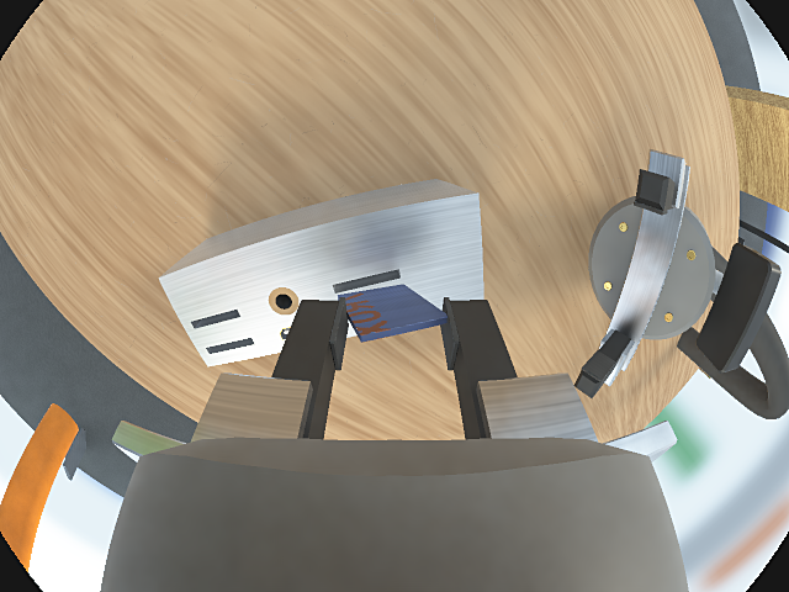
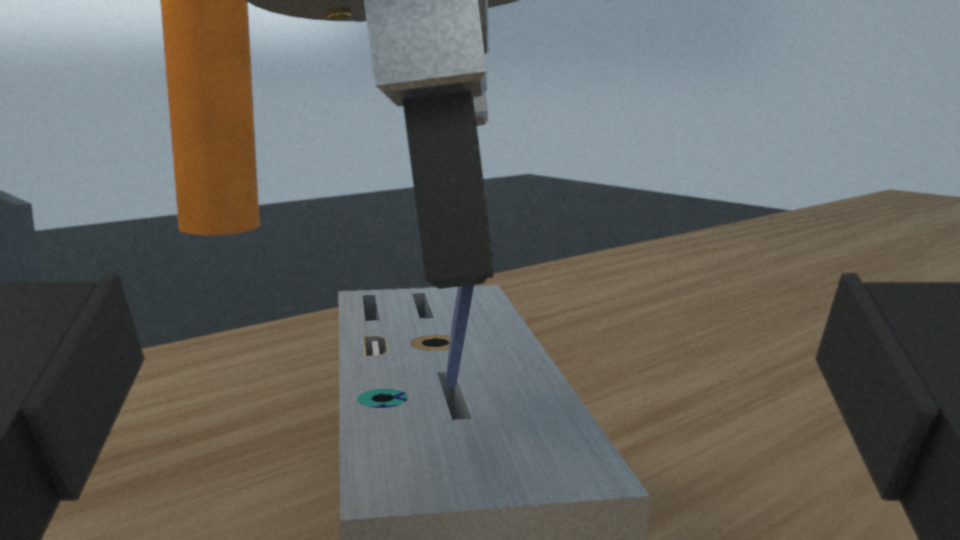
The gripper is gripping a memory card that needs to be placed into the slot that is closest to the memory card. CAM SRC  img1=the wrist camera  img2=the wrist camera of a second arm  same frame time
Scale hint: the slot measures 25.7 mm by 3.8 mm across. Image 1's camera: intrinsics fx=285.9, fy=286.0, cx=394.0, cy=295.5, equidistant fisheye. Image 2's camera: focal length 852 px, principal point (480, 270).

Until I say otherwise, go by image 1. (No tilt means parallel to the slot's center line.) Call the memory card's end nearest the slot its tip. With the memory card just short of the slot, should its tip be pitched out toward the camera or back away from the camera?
Out toward the camera

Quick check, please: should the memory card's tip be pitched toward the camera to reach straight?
Yes

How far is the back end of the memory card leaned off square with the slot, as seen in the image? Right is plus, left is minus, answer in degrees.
12.5°

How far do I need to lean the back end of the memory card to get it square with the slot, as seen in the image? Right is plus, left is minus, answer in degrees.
-12.5°

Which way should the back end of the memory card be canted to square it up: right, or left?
It should be canted left.

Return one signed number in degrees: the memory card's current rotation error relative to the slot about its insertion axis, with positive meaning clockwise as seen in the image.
9.5

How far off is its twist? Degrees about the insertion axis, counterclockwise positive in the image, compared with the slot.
-9.5

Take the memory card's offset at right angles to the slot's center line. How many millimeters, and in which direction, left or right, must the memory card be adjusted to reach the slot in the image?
1.0 mm, left
